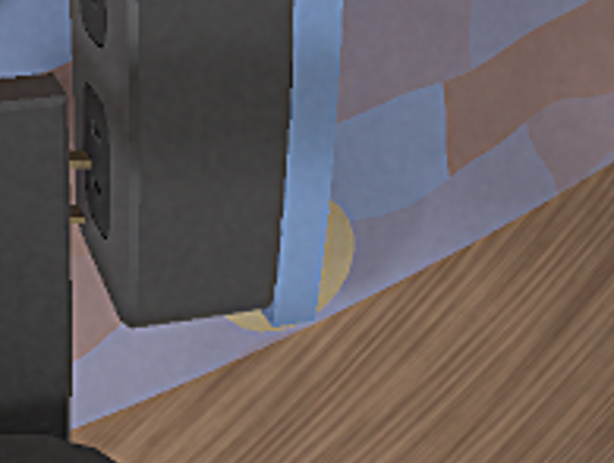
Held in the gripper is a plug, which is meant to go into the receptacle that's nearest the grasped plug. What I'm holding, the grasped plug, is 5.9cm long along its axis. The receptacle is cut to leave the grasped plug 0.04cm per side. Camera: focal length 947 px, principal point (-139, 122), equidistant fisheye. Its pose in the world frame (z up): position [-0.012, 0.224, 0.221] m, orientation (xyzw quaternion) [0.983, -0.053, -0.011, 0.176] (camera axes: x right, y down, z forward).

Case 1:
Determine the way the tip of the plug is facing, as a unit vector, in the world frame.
[0.99, -0.13, -0.06]

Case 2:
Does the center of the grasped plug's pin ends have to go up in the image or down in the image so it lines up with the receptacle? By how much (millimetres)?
5.1 mm up

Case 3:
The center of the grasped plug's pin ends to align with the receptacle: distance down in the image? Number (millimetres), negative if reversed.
-5.1

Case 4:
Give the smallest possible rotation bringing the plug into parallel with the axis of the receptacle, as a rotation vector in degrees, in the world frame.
[0, -4, 7]

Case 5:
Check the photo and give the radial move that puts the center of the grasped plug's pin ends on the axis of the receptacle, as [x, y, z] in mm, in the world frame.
[0.0, 6.1, 1.0]

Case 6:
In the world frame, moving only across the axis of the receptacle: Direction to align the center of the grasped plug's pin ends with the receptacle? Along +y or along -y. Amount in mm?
6.1 mm +y

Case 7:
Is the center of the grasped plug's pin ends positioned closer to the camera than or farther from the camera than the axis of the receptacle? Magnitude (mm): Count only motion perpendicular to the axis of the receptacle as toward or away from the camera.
Unclear from this view: probably between 1.0 mm closer and 13.0 mm farther. I'd look again from closer, or from another side.

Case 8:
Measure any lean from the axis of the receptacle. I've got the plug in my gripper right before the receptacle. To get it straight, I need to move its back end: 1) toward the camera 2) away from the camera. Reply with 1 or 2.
2

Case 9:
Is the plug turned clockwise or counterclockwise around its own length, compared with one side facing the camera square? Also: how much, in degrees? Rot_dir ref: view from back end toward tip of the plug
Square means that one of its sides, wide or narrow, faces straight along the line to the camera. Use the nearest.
24° clockwise

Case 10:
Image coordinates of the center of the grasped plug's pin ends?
(85, 186)

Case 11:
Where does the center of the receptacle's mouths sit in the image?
(96, 160)

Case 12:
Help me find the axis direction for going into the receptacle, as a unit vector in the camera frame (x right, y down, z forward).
[0.99, -0.10, -0.04]

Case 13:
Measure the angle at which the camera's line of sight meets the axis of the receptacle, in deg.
78

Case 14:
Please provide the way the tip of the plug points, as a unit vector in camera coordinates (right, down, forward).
[1.00, 0.00, 0.06]

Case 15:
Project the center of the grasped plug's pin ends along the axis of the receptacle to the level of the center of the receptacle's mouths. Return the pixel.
(95, 185)

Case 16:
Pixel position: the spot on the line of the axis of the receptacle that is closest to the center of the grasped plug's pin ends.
(86, 161)

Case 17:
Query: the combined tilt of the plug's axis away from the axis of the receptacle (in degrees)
8
